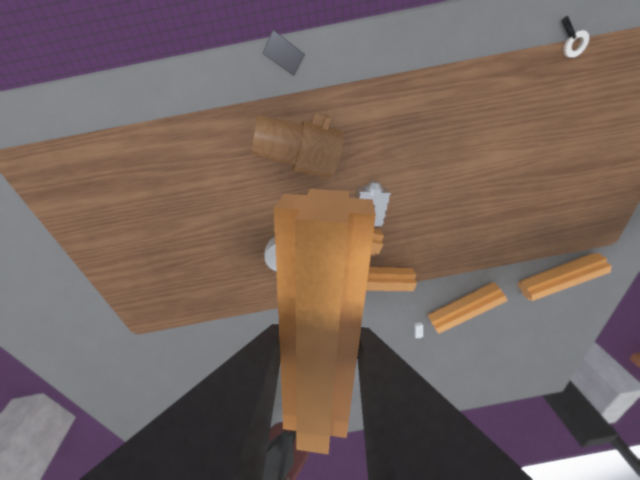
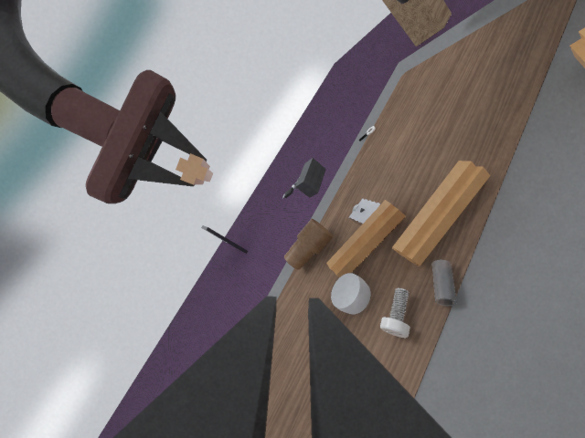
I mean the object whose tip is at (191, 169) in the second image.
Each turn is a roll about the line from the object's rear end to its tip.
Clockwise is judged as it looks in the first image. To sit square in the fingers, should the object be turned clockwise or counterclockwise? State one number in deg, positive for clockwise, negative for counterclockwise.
-5
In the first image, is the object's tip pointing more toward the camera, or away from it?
Away
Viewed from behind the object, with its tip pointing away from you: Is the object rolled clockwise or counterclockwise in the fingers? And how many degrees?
Clockwise, 5°
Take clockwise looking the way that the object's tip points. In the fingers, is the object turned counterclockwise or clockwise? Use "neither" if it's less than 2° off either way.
Clockwise
